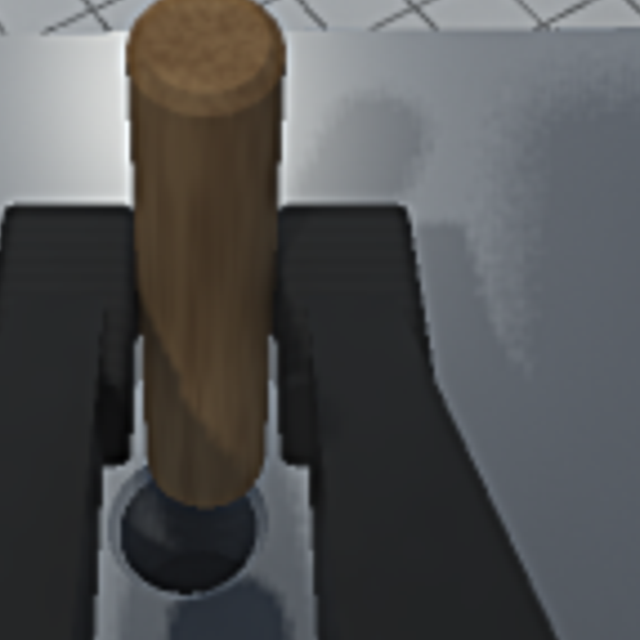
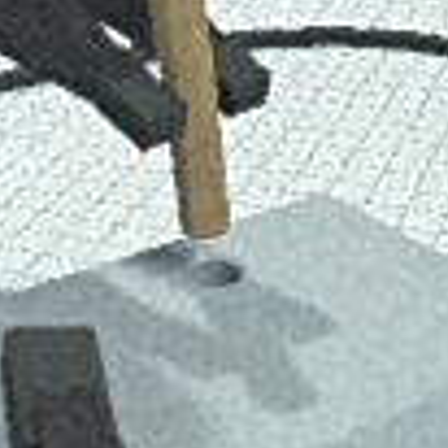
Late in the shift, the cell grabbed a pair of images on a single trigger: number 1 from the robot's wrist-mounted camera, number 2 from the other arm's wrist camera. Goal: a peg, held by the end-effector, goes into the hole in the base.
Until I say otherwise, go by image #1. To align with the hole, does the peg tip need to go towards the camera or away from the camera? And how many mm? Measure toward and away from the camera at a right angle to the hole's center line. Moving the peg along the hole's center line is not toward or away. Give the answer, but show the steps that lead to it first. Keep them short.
Image #1: tip at (205, 456), hole at (187, 524)
Image #2: tip at (206, 231), hole at (212, 270)
Let g be the gap along the axis, d the offset away from image #1's camera, and s the offset to the right in image #1
s ≈ 2.1 mm
In image #1 it looks 4.7 mm out along the axis: 0.49 g + 0.87 d - 0.01 s = 4.7
In image #2 it looks 6.8 mm out along the axis: 0.89 g - 0.32 d - 0.34 s = 6.8
Solving: g = 8.6 mm, d = 0.6 mm
So: Towards, 0.6 mm
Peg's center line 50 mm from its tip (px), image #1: (205, 68)
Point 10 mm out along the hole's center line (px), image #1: (178, 457)
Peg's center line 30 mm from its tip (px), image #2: (186, 66)
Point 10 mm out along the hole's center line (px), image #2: (212, 219)
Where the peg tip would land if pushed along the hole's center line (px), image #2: (206, 275)
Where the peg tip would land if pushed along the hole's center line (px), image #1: (212, 514)
